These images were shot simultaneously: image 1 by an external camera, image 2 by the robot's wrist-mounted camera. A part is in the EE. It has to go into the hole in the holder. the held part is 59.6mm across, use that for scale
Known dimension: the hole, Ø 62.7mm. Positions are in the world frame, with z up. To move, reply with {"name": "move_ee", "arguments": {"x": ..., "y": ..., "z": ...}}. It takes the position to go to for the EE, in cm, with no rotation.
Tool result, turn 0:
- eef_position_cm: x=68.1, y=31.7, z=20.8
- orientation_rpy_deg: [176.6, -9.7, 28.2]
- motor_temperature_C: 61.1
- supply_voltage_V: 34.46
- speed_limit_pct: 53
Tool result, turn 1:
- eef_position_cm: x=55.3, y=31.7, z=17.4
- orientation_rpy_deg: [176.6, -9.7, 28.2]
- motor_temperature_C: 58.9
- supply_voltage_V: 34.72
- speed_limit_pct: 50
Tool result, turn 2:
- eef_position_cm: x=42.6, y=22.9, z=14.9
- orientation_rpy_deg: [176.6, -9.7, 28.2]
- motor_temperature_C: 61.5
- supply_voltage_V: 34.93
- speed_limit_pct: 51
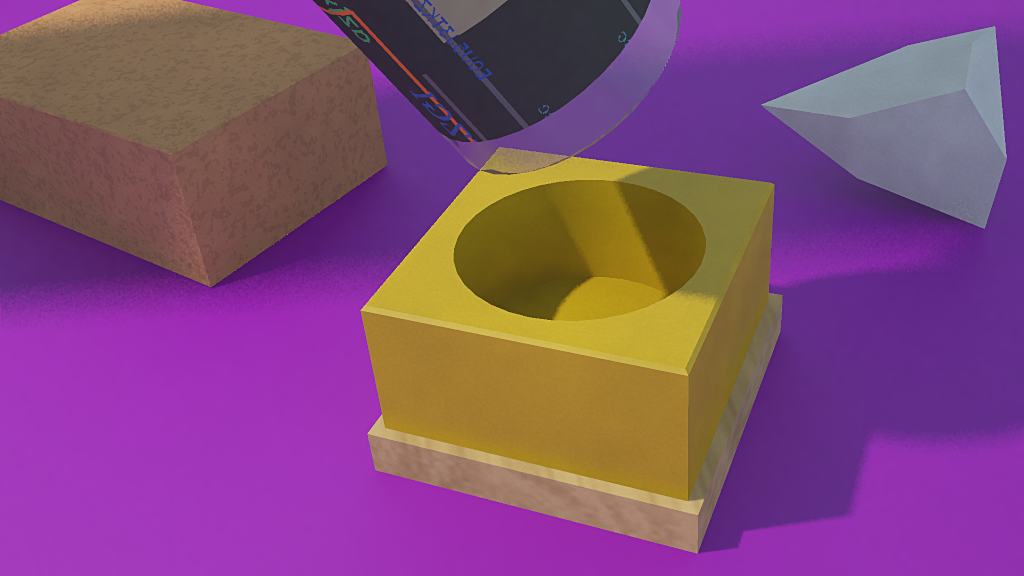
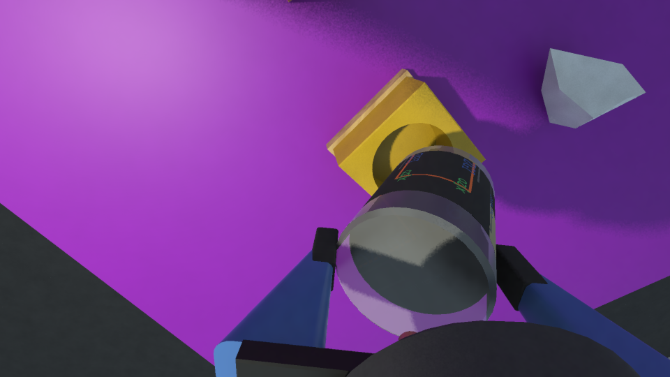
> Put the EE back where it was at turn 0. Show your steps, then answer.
Now at x=42.6, y=22.9, z=14.9
Move by x=25.5, y=8.8, z=5.9
x: 42.6 + 25.5 = 68.1
y: 22.9 + 8.8 = 31.7
z: 14.9 + 5.9 = 20.8
Final answer: {"name": "move_ee", "arguments": {"x": 68.1, "y": 31.7, "z": 20.8}}
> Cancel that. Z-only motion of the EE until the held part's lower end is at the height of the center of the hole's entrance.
{"name": "move_ee", "arguments": {"x": 42.6, "y": 22.9, "z": 10.3}}
